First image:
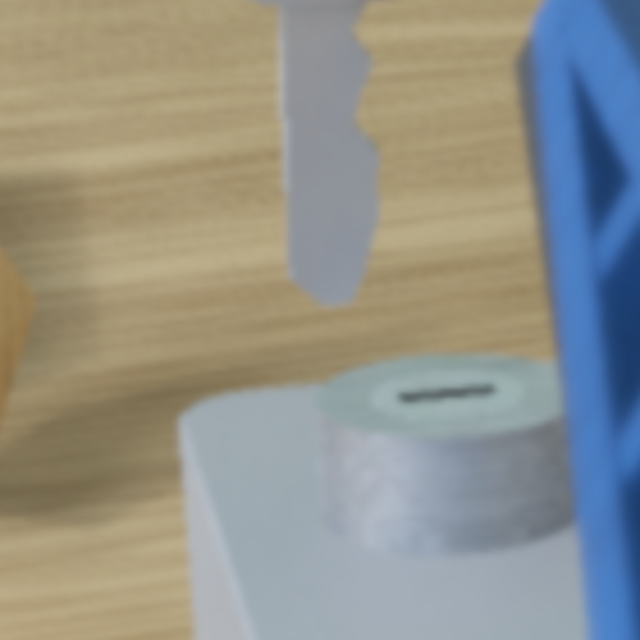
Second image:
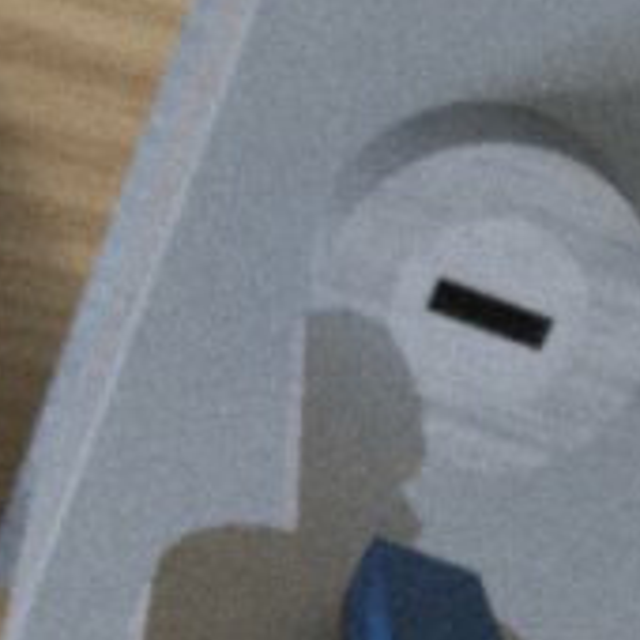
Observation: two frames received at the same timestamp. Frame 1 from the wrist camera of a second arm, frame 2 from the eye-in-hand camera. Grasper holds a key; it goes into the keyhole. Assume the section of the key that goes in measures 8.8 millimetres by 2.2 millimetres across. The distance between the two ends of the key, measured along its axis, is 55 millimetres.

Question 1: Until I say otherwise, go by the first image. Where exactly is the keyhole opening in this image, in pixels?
(447, 394)

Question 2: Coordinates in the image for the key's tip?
(335, 300)

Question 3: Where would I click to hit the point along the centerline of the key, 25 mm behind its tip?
(329, 49)

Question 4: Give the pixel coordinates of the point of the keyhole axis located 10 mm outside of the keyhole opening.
(443, 294)

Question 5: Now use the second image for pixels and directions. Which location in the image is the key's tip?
(359, 328)

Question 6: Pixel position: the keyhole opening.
(490, 314)

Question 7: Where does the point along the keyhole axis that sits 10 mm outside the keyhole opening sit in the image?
(505, 363)

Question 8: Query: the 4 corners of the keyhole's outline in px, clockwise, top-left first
(438, 274), (555, 318), (540, 352), (424, 309)

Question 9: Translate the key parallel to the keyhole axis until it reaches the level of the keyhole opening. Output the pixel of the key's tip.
(352, 277)

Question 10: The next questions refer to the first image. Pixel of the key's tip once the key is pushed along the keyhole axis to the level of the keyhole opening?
(341, 407)

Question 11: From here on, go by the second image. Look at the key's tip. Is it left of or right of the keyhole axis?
left

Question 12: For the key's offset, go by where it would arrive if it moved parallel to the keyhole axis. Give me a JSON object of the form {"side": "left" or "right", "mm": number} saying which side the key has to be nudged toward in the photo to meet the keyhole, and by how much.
{"side": "right", "mm": 9.2}

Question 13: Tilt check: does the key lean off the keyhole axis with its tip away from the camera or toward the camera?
toward

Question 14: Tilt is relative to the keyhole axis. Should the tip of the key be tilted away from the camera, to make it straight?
Yes

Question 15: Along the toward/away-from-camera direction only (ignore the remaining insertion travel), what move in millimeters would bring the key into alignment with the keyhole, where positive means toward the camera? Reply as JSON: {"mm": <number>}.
{"mm": -5.1}

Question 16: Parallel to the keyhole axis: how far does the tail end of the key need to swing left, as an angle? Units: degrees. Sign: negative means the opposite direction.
-5
